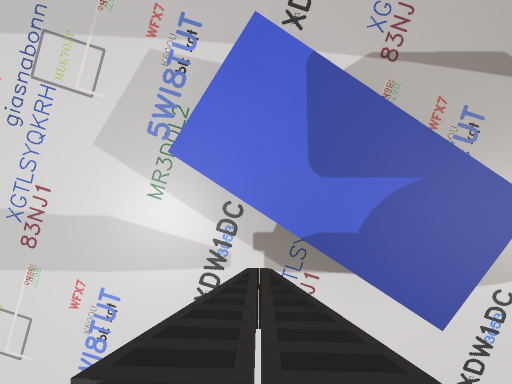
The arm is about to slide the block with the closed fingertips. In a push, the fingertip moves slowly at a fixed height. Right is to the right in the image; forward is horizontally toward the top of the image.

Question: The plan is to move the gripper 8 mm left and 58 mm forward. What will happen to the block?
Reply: It slides, and turns clockwise by about 25° (seen from above).
